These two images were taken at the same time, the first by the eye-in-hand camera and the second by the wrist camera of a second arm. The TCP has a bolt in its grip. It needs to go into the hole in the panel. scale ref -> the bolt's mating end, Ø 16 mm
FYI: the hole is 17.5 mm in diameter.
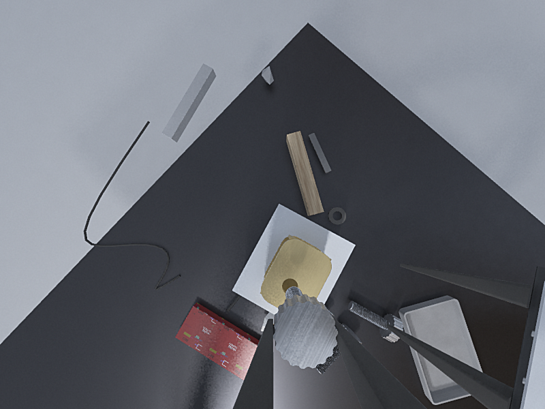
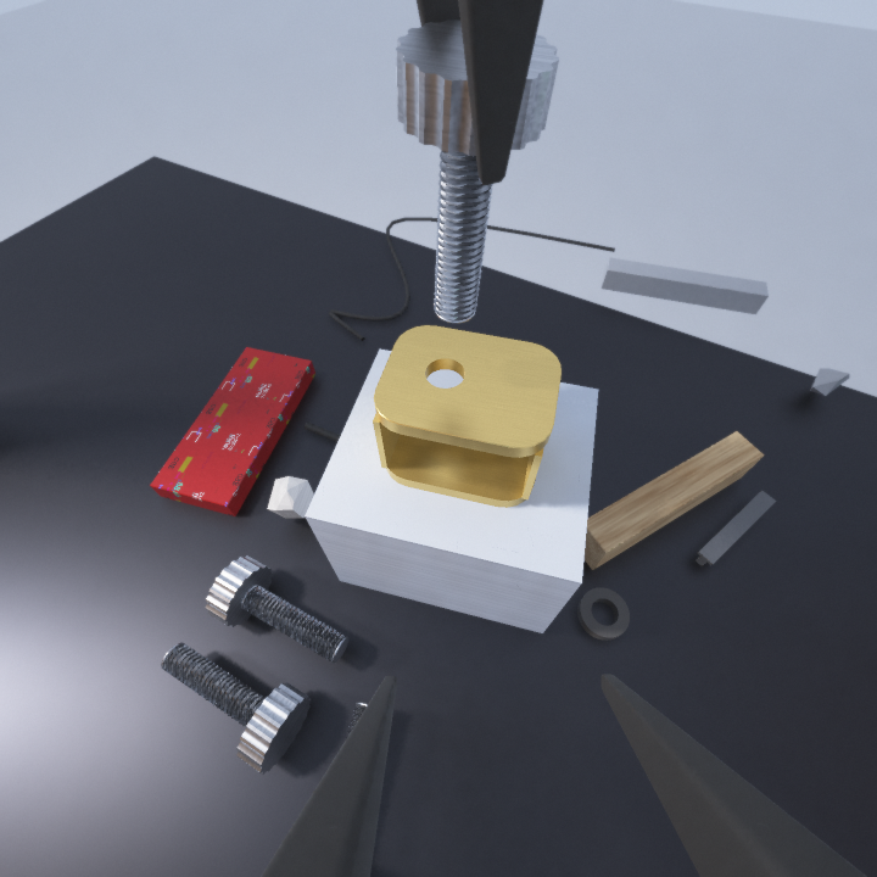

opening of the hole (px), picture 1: (290, 286)
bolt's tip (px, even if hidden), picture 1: (293, 294)
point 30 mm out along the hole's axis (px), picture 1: (291, 295)
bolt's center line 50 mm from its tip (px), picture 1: (299, 315)
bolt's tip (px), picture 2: (455, 309)
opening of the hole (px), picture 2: (445, 373)
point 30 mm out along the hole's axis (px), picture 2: (445, 320)
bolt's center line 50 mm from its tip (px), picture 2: (466, 175)
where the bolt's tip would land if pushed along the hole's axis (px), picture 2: (452, 375)
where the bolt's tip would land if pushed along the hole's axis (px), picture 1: (291, 283)
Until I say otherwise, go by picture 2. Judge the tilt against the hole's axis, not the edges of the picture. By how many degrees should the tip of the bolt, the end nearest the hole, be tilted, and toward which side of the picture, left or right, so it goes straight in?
2° to the right
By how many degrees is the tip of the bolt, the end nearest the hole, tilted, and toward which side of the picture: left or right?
2° to the left
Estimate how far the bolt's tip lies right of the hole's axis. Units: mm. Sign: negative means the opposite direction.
+3
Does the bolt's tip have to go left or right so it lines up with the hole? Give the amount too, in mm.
left, 3 mm
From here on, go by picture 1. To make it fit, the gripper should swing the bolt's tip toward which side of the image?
Right
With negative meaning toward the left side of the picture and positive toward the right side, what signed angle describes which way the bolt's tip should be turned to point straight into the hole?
+2°
